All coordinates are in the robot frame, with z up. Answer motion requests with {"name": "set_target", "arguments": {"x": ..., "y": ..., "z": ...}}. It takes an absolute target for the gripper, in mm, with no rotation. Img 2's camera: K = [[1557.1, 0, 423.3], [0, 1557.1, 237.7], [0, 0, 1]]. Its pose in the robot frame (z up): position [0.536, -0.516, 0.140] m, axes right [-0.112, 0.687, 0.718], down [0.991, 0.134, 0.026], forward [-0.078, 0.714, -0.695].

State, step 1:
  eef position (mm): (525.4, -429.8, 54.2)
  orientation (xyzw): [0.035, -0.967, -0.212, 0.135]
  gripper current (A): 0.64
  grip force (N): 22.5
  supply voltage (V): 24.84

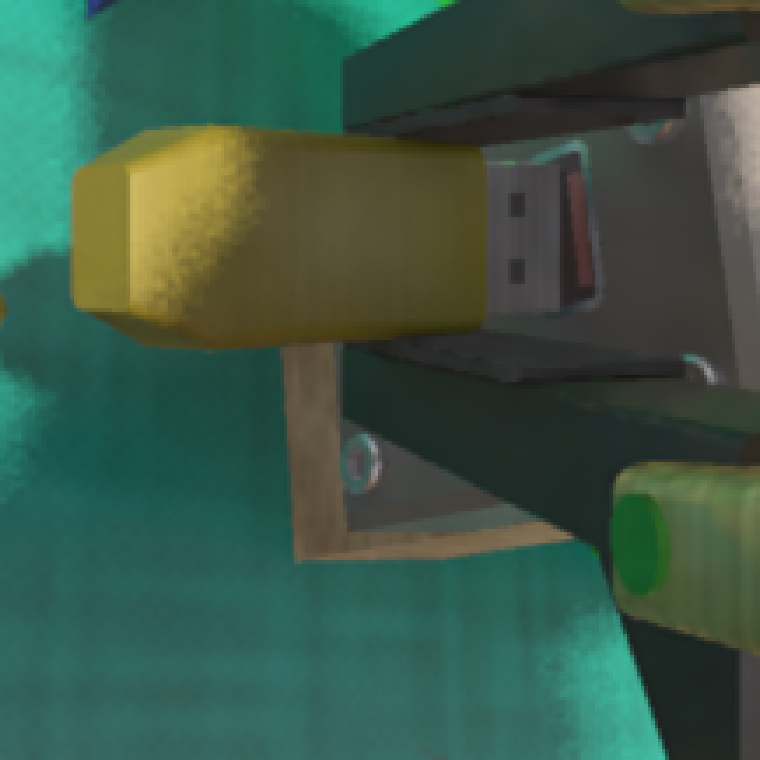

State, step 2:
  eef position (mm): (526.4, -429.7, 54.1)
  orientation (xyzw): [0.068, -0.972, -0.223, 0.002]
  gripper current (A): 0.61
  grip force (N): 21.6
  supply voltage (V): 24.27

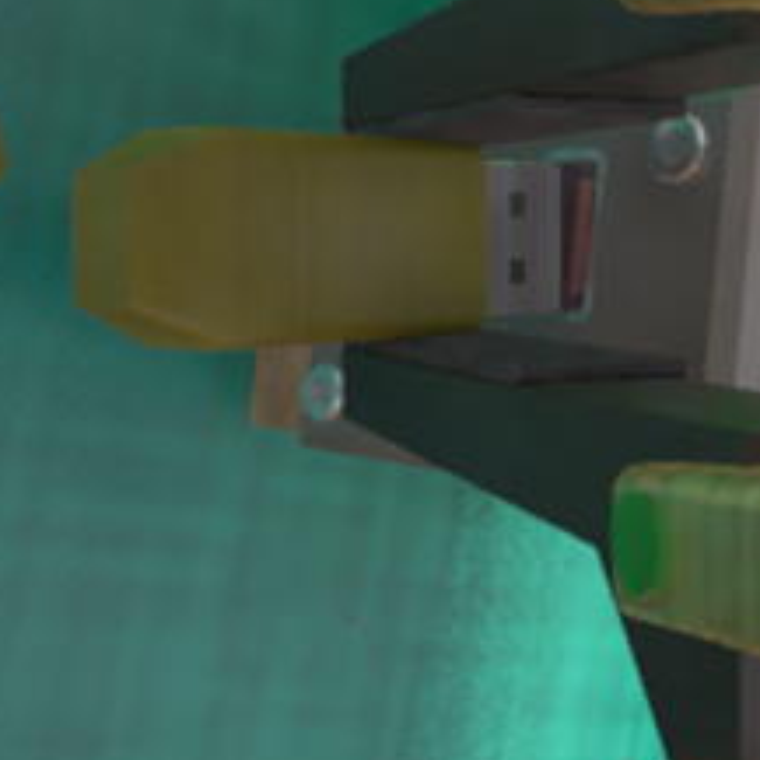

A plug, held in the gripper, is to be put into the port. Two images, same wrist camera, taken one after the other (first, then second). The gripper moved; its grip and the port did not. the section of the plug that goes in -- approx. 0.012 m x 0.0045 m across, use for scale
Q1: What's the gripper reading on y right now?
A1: -429.7 mm

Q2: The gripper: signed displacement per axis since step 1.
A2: (1.0, 0.1, -0.1)
